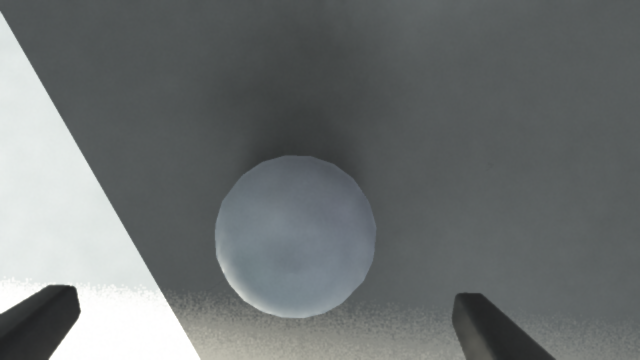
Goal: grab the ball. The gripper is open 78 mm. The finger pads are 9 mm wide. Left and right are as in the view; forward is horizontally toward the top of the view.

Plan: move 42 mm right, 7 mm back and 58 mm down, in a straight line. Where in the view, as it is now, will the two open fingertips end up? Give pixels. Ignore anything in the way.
(296, 211) and (524, 216)

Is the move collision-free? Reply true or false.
false

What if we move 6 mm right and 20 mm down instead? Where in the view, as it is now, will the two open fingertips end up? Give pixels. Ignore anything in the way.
(143, 251) and (452, 257)
